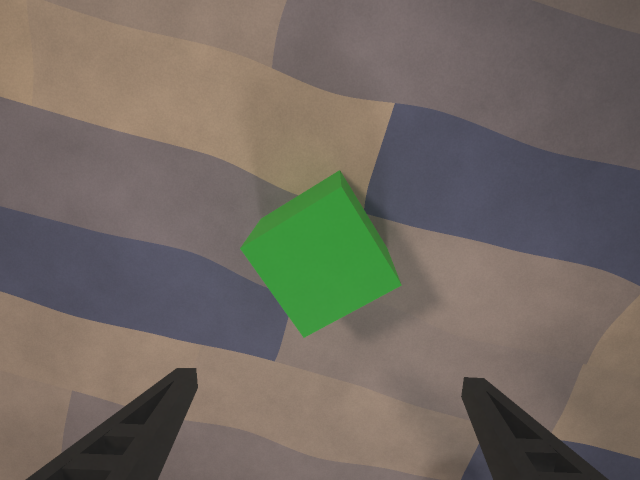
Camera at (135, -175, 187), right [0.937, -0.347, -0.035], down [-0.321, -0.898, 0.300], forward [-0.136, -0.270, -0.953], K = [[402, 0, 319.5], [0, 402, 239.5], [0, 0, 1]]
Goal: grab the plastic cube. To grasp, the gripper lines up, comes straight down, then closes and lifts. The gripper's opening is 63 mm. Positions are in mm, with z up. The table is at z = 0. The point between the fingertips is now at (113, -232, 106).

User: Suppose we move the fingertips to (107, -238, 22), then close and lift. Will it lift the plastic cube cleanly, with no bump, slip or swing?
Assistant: No.

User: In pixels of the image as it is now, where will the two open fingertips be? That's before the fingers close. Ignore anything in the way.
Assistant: (250, 273) and (392, 276)

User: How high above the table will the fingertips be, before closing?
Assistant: 22 mm
